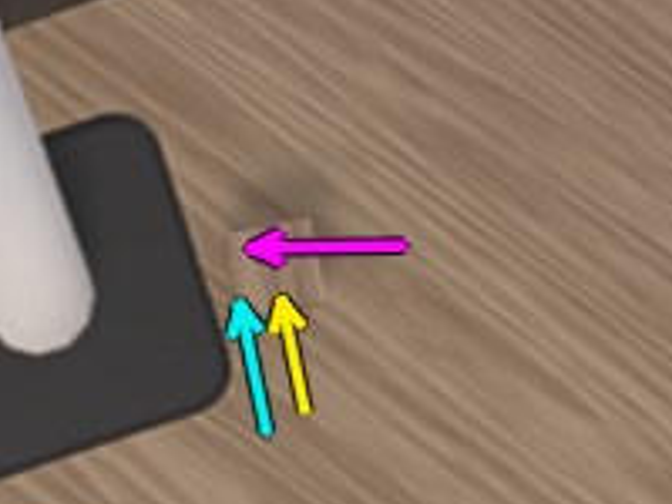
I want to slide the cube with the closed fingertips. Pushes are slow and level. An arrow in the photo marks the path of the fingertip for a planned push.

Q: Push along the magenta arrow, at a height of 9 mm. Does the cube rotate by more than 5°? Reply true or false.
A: true
